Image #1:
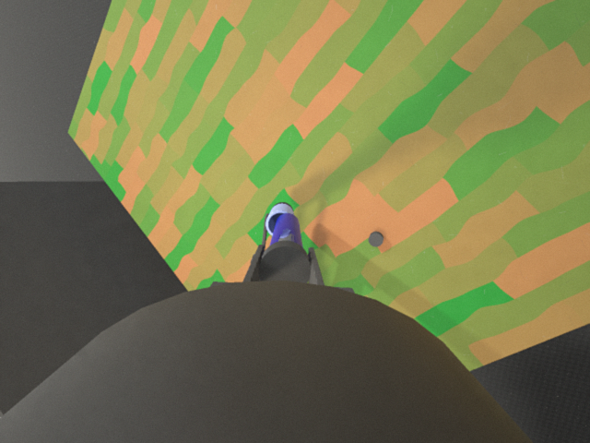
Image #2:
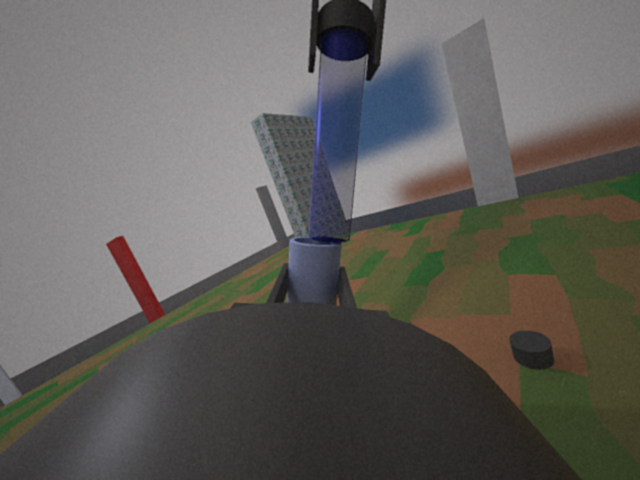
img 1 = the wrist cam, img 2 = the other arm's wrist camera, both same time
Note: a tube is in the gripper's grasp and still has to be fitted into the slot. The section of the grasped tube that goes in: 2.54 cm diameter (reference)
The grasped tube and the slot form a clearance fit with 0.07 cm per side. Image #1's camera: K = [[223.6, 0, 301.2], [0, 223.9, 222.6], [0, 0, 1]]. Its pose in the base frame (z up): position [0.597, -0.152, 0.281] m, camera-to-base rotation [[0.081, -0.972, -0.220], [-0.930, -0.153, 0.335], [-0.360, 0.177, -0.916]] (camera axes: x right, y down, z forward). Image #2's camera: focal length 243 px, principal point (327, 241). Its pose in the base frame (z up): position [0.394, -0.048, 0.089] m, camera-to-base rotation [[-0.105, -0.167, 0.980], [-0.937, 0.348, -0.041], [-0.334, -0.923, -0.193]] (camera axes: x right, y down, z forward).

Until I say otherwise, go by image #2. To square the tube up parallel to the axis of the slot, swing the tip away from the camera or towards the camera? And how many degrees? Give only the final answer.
0°
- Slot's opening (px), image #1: (280, 224)
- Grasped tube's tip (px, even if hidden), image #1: (287, 224)
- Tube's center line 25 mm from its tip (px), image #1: (287, 230)
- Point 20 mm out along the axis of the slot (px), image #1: (279, 229)
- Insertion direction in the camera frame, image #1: [-0.05, -0.22, 0.97]
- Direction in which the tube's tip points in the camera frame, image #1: [-0.05, -0.23, 0.97]
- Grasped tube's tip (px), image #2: (329, 239)
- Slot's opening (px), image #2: (316, 240)
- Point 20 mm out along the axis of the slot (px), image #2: (318, 207)
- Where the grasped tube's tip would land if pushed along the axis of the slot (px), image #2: (329, 241)
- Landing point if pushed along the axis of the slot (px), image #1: (287, 224)
